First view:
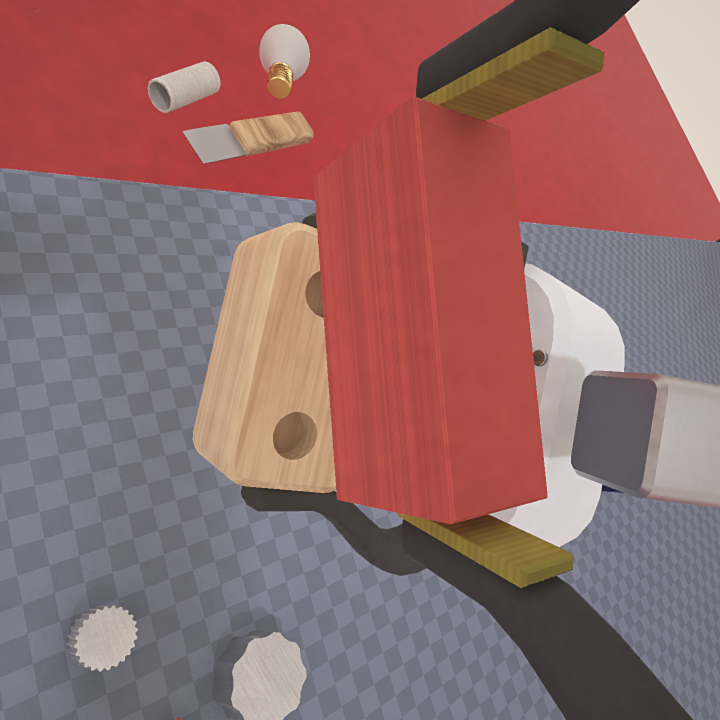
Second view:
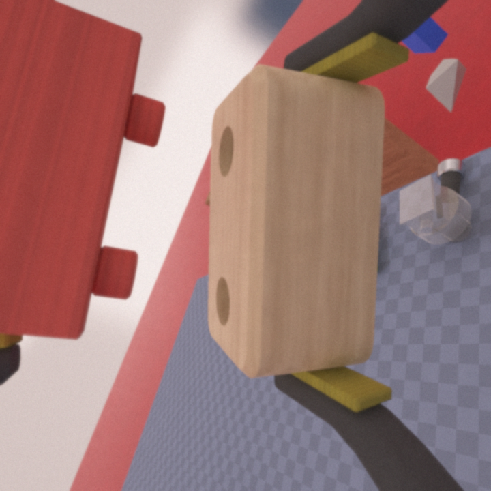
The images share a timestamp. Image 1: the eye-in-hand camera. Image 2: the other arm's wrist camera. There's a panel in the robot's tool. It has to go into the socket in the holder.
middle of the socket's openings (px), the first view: (311, 364)
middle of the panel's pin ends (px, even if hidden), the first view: (348, 340)
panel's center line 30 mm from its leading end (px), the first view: (471, 309)
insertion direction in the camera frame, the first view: [-0.53, -0.07, 0.85]
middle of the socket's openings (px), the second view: (224, 227)
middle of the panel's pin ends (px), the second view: (148, 197)
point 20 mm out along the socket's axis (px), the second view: (117, 224)
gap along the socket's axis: 14.5 mm
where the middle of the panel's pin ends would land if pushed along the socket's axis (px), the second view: (223, 200)
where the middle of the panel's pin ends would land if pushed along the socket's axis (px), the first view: (312, 337)
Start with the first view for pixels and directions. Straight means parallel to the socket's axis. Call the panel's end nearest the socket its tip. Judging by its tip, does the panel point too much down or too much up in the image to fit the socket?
down
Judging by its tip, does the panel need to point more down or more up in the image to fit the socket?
up
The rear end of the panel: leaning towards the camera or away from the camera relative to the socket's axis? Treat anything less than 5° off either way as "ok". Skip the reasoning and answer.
ok
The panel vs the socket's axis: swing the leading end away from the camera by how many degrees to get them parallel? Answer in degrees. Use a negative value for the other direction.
1
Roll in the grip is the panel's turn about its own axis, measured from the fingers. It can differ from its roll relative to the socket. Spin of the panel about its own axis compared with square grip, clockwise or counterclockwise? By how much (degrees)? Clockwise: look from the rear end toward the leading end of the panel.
0°
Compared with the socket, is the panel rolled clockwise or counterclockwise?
counterclockwise
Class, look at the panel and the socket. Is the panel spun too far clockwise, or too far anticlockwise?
anticlockwise
